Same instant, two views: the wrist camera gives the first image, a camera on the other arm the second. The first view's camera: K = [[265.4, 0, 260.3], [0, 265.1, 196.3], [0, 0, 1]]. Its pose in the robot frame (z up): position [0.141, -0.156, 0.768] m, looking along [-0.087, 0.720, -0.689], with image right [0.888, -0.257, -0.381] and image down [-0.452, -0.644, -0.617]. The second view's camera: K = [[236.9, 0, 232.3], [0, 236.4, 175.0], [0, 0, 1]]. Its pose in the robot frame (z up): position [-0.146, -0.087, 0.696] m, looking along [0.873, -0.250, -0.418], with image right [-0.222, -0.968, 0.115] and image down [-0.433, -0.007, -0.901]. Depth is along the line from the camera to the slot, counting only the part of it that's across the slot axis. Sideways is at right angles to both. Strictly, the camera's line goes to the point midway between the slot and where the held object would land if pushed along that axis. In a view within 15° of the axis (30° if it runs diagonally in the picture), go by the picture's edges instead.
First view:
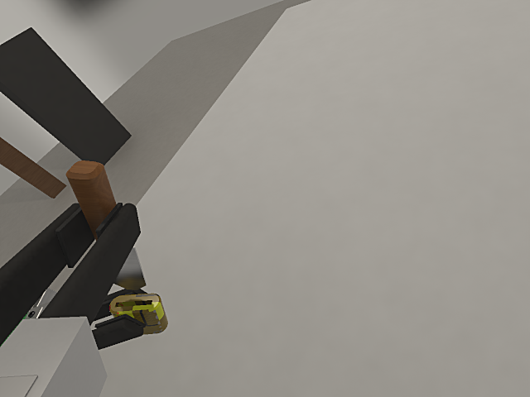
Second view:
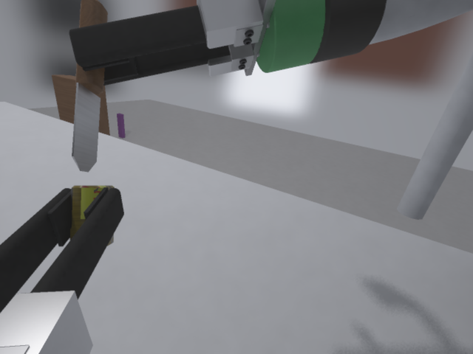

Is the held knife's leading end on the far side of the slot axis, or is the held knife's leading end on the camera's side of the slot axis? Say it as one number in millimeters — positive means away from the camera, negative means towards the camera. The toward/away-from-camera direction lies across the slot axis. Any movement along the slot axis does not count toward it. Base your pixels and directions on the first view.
6.1

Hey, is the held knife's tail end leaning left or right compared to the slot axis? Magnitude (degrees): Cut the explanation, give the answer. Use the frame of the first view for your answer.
1° right

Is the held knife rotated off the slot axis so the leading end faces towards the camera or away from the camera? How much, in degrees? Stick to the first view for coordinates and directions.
2° away

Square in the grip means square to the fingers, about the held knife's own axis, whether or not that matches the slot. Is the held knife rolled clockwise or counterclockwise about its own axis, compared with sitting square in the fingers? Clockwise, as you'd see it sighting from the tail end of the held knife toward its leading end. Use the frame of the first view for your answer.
clockwise

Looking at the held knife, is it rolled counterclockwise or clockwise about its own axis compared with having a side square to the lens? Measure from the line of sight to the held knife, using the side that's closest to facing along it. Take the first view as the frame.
clockwise

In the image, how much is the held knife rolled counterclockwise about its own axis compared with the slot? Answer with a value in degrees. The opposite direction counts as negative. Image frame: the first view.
-7

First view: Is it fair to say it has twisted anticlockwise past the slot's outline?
No

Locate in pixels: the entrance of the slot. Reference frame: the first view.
x=133, y=303

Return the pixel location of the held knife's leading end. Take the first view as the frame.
x=132, y=289

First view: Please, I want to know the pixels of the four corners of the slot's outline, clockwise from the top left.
x=116, y=302, x=152, y=300, x=151, y=304, x=114, y=307

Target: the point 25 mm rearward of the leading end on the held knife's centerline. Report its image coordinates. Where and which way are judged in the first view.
x=124, y=270

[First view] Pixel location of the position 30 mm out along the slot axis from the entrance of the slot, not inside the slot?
x=123, y=281

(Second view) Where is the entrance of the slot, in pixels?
x=95, y=185

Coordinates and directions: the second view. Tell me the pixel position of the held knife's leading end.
x=84, y=171

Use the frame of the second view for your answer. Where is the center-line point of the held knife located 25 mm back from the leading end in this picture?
x=86, y=133

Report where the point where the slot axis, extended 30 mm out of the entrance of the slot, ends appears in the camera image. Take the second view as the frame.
x=96, y=139

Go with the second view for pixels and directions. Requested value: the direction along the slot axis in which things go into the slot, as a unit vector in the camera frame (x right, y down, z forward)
[0.00, 1.00, -0.04]

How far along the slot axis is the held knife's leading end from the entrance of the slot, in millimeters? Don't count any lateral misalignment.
8.8 mm

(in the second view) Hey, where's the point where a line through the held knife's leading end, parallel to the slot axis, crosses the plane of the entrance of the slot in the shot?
x=84, y=185

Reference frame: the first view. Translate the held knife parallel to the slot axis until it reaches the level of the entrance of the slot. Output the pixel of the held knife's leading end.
x=134, y=295
